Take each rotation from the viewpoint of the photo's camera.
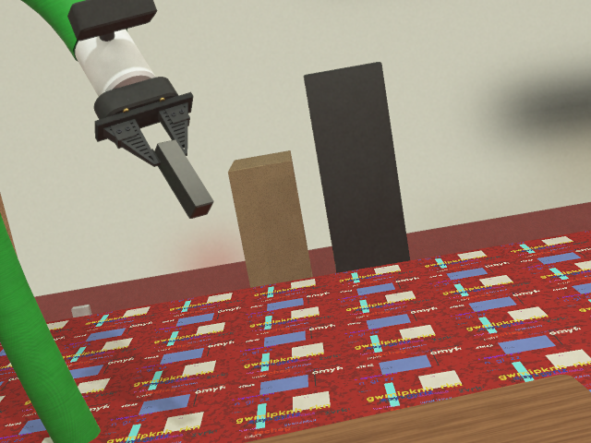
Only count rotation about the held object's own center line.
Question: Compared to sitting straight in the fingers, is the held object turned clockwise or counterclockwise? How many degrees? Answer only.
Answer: 13° clockwise
